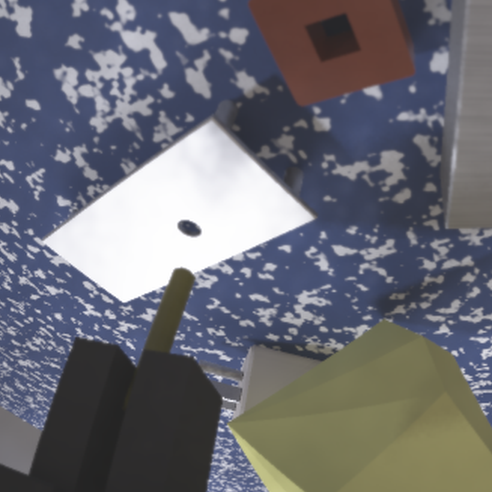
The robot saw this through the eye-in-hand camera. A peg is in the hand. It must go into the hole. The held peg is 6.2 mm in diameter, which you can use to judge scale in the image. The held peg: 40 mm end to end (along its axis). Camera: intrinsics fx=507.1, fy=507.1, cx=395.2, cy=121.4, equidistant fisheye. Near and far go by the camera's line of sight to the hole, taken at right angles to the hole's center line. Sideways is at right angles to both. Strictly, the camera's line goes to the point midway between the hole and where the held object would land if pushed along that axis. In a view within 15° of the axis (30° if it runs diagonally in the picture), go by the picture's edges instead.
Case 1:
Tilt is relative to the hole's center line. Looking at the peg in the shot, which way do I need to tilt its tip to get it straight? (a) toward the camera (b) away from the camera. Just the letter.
b

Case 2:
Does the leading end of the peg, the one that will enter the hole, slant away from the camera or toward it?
toward

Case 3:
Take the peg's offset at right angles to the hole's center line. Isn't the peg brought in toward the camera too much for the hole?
No

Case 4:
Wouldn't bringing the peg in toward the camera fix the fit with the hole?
Yes

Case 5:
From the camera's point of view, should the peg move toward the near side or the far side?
Toward the near side.

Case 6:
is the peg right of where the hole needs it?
yes

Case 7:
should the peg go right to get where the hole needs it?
no

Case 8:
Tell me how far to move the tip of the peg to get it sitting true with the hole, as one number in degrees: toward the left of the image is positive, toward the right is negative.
2°
